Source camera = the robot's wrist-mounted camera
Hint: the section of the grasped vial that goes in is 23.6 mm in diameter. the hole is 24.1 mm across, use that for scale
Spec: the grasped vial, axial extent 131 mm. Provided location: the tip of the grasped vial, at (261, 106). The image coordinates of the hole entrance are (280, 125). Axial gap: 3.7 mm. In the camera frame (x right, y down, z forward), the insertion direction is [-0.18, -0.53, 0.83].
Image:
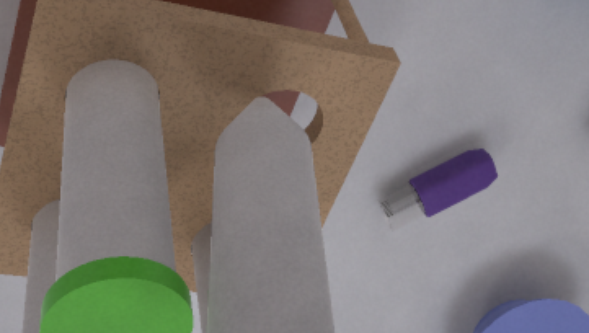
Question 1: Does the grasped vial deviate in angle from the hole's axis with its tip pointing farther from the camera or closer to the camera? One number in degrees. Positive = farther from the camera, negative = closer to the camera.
+6
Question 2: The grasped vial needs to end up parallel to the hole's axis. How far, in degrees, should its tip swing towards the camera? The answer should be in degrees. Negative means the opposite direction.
+6
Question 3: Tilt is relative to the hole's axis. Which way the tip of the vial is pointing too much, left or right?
It points too much to the right.
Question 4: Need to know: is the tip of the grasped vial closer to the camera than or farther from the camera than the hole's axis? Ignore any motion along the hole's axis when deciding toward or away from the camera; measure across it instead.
closer
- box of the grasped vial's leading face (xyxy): [250, 96, 272, 115]
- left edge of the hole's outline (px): (238, 137)
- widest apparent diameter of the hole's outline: 87 px
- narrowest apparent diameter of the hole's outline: 67 px
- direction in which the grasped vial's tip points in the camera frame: [-0.04, -0.47, 0.88]
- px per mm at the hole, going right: 3.6
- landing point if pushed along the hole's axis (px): (259, 97)
